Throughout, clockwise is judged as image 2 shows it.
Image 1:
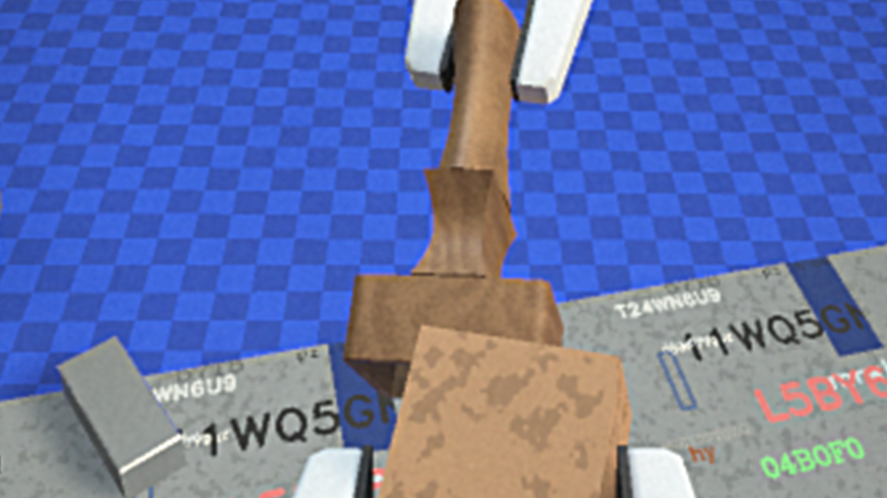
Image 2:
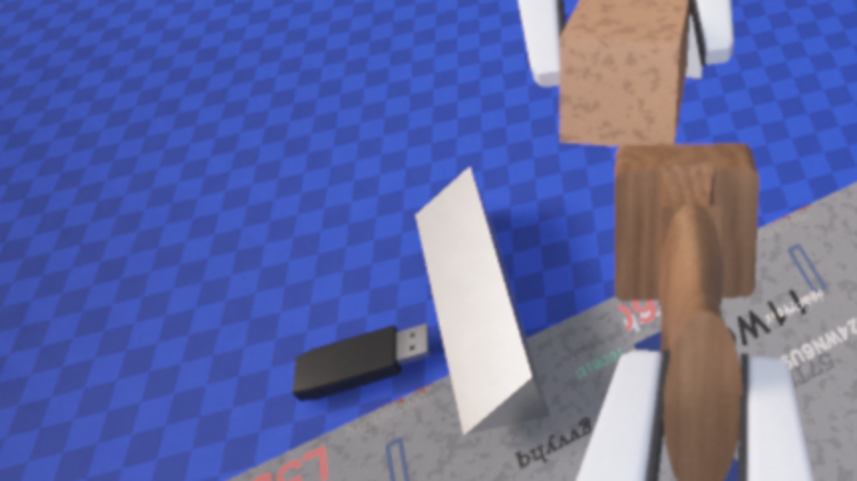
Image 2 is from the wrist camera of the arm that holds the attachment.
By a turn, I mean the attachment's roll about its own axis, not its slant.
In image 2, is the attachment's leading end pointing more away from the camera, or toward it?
Away
